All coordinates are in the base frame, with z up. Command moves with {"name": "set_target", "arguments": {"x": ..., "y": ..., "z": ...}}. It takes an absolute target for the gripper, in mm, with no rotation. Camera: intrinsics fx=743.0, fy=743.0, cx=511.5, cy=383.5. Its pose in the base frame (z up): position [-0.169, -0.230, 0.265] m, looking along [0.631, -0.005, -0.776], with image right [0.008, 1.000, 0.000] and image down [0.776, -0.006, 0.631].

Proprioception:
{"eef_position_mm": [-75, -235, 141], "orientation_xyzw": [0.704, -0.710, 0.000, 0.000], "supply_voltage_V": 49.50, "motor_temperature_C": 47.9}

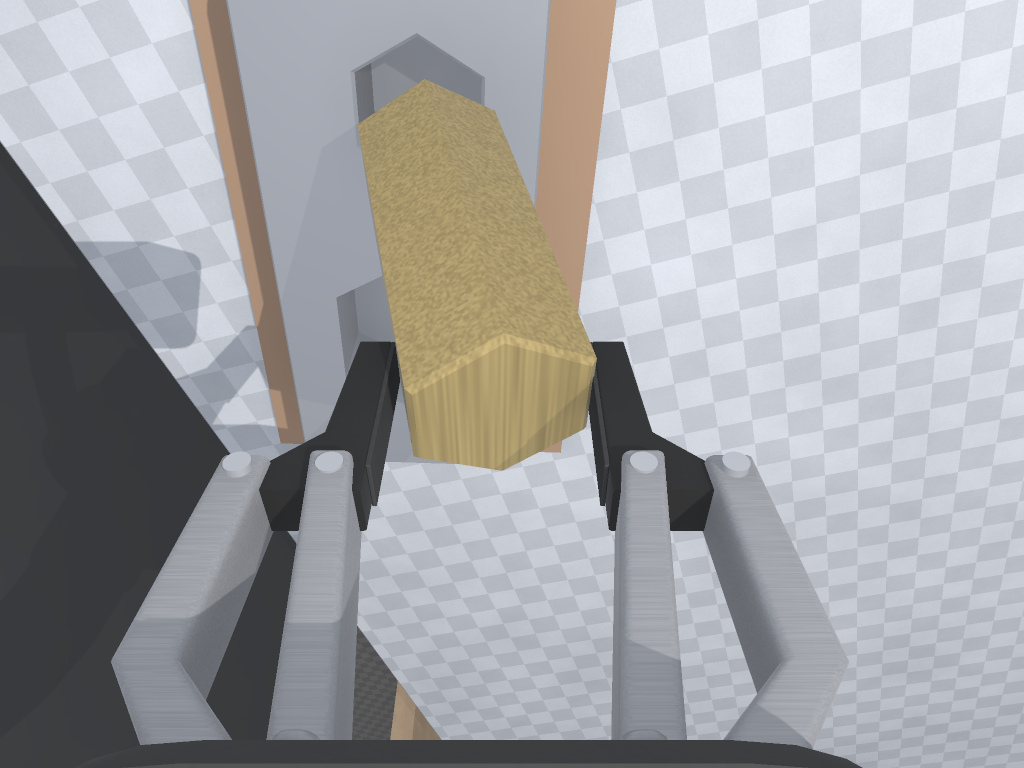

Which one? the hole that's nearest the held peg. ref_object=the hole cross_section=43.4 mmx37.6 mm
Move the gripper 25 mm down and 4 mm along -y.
{"name": "set_target", "arguments": {"x": -75, "y": -239, "z": 116}}
